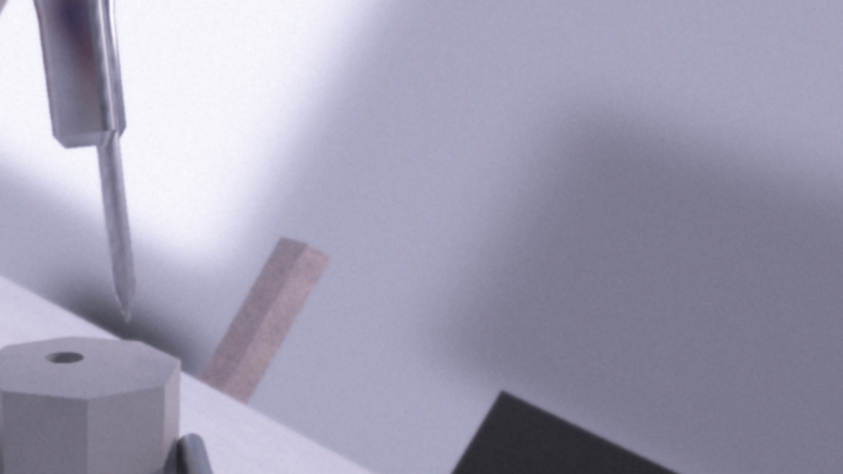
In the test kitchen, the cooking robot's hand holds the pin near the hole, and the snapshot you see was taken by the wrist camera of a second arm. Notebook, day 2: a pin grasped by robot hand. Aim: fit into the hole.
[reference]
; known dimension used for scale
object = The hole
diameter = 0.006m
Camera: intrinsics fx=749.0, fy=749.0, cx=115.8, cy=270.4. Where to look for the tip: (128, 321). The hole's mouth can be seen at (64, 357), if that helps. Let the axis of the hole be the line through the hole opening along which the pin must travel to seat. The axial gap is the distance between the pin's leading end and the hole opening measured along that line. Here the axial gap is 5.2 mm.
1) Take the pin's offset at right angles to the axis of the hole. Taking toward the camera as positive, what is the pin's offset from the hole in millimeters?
-2 mm
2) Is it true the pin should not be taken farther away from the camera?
Yes
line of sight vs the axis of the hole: 73 deg
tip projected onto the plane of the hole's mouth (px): (127, 354)
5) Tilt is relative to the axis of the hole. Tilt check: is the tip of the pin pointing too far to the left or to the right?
right
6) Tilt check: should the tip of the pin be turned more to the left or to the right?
left
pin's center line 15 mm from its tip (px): (117, 225)
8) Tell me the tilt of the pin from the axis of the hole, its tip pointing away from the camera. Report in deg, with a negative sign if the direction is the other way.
2
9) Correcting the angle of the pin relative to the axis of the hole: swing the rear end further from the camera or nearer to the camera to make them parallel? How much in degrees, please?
2 deg further
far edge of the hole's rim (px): (65, 351)
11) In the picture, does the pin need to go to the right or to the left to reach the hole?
It needs to go to the left.
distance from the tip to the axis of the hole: 10 mm
